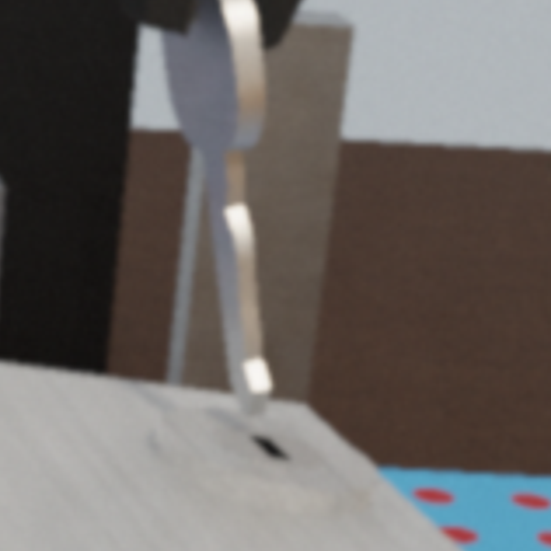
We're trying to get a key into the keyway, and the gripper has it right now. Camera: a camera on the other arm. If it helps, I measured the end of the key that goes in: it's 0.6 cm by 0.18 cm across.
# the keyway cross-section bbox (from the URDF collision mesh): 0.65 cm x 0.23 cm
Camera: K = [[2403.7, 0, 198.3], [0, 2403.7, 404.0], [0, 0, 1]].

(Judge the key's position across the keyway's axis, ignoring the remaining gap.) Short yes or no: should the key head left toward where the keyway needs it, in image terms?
No
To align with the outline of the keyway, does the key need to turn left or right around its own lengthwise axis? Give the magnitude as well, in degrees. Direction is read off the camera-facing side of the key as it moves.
Unclear from this view: probably between 6° left and 22° right. I'd look again from closer, or from another side.
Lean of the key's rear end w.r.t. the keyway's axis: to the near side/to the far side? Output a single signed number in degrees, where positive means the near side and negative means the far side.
-1
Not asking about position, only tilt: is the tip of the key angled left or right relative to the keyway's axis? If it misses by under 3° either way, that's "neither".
right
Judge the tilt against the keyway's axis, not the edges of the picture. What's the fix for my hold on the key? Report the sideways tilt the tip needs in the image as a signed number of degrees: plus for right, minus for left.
-21°
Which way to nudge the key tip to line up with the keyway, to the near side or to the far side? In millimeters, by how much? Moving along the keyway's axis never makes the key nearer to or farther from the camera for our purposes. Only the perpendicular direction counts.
near side, 2.7 mm
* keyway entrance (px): (269, 447)
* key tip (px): (254, 413)
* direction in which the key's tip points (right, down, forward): [0.12, 0.97, 0.22]
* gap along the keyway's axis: 2.3 mm
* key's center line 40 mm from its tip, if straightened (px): (355, 31)
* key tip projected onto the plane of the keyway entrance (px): (248, 434)
